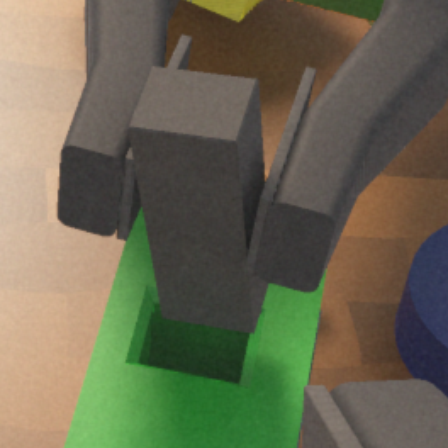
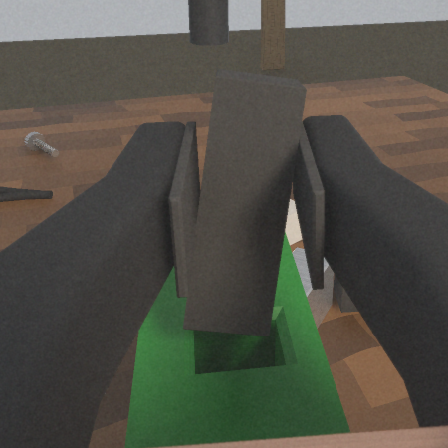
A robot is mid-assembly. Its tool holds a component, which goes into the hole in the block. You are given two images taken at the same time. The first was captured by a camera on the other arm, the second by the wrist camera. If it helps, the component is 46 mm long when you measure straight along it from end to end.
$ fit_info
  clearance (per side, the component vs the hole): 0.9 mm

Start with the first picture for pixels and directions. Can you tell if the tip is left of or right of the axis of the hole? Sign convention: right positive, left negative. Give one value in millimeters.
2
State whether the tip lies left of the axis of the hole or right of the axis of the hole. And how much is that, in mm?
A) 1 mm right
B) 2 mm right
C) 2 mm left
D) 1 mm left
B
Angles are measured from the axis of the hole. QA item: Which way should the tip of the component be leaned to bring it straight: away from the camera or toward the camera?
The tip should be leaned 6° toward the camera.
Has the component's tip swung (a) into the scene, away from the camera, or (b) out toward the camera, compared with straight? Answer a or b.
a
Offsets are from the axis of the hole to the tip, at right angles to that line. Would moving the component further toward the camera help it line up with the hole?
Yes
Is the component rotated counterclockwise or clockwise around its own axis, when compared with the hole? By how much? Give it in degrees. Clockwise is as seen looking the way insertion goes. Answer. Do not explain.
Clockwise, 5°
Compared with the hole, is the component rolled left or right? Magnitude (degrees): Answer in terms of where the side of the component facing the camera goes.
Left, 5°
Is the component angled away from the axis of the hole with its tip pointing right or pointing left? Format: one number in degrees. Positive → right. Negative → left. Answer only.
9
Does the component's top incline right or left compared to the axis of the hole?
Left
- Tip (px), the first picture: [217, 297]
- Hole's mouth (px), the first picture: [196, 335]
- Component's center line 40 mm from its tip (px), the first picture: [196, 130]
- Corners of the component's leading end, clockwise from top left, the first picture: [182, 261], [271, 275], [254, 334], [162, 318]
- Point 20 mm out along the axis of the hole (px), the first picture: [207, 254]
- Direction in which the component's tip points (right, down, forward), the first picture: [0.13, 0.56, 0.82]
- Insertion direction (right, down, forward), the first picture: [-0.04, 0.63, 0.78]
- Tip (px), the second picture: [226, 315]
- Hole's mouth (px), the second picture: [237, 337]
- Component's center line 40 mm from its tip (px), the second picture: [255, 108]
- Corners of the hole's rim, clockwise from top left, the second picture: [193, 319], [275, 311], [286, 358], [194, 367]
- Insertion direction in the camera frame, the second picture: [-0.01, 0.96, 0.28]
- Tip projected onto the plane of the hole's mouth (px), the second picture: [226, 348]
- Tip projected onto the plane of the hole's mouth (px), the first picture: [213, 325]
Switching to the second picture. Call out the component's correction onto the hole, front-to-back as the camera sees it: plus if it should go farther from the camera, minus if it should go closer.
+3 mm
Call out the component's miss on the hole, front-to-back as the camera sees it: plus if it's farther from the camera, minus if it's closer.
-3 mm
